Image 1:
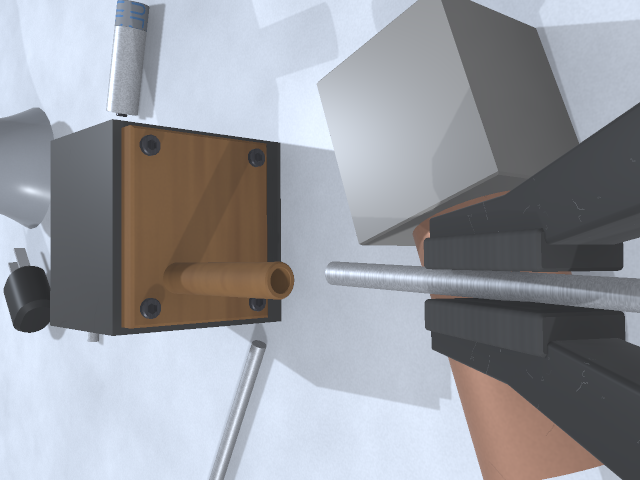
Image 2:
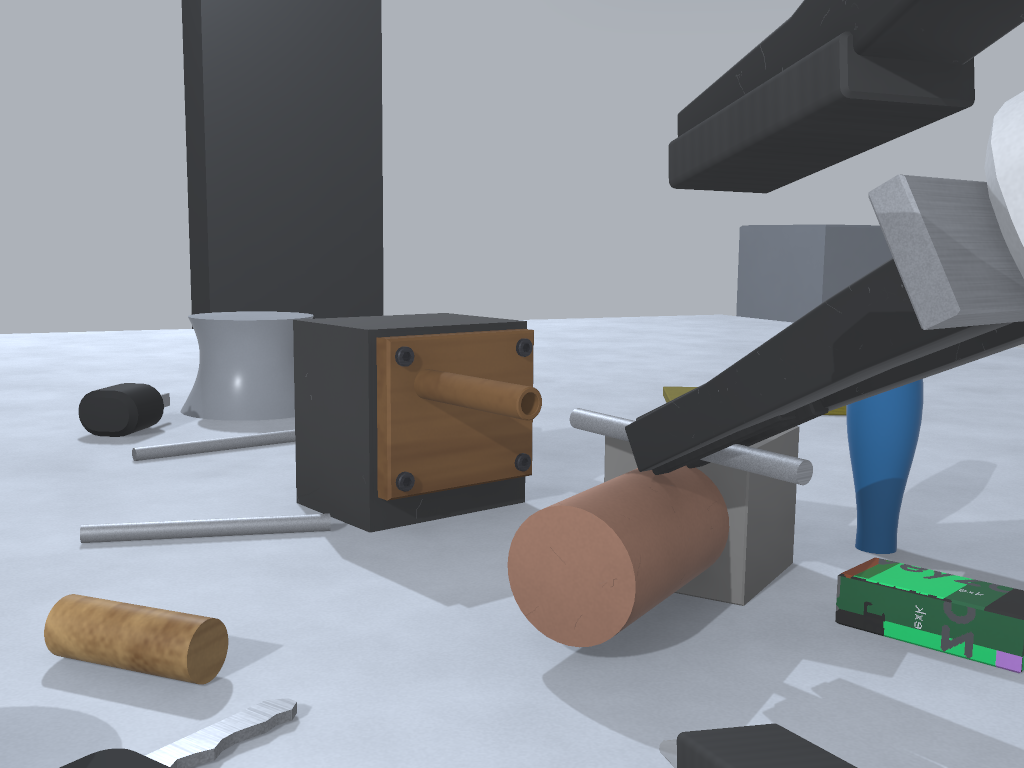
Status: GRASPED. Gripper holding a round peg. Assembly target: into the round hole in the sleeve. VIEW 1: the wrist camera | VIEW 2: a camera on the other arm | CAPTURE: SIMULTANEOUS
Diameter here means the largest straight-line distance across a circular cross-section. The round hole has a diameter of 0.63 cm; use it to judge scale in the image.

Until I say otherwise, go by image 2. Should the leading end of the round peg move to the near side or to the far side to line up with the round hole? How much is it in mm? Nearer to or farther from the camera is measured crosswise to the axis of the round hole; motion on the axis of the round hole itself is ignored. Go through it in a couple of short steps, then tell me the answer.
Image 2: leading end at (577, 418), round hole at (530, 403)
Image 1: leading end at (333, 273), round hole at (280, 280)
Let g be the gap along the axis, d the offset away from image 2's camera, and s the offset downward in image 2
s ≈ 1.4 mm
In image 2 it looks 12.9 mm out along the axis: 0.66 g + 0.75 d = 12.9
In image 1 it looks -2.0 mm across the axis (down is positive): -0.98 d + 0.19 s = -2.0
Solving: g = 16.9 mm, d = 2.3 mm
Final answer: 2.3 mm to the near side
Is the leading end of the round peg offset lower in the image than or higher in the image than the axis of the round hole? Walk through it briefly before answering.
Leading end at (577, 418), round hole at (530, 403)
Gap along the axis ≈ 16.9 mm
Pushed straight in, it lands at (535, 409)
Its miss has a component of 5.0 px toward the bottom of the picture
Scale that way ≈ 3.64 px/mm
Offset = 5.0 / 3.64 = 1.4 mm
Final answer: lower
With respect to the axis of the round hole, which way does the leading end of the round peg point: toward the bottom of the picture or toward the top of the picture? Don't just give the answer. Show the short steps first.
Leading end at (577, 418)
50 mm back along its center line: (721, 452)
If it were straight, that would be at (728, 447)
The difference has a component of 5.9 px toward the bottom of the picture
At about 4.41 px/mm, that's 5.9 / 4.41 = 1.3 mm
Its tail end leans asin(1.3 / 50) = 1° that way, so its leading end points toward the top of the picture
Final answer: up
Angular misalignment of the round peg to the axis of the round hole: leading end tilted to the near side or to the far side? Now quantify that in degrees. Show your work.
Leading end at (577, 418)
50 mm back along its center line: (721, 452)
If it were straight, that would be at (728, 447)
The difference has a component of 5.4 px to the near side
At about 2.76 px/mm, that's 5.4 / 2.76 = 2.0 mm
Its tail end leans asin(2.0 / 50) = 2° that way, so its leading end points to the far side
Final answer: 2 degrees to the far side
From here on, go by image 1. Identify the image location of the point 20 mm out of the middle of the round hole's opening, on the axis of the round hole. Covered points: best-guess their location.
(337, 282)
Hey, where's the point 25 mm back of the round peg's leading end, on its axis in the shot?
(419, 279)
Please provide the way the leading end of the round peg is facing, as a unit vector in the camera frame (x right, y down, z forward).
[-0.69, -0.02, 0.73]
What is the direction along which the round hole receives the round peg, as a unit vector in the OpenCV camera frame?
[-0.67, 0.03, 0.74]
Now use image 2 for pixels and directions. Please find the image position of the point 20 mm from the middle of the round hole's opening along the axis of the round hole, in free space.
(580, 413)
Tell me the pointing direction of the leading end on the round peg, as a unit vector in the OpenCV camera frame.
[-0.60, -0.14, 0.79]
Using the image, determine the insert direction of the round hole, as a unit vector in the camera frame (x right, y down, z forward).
[-0.64, -0.11, 0.76]
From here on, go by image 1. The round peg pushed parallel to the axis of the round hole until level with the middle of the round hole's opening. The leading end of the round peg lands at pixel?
(286, 272)
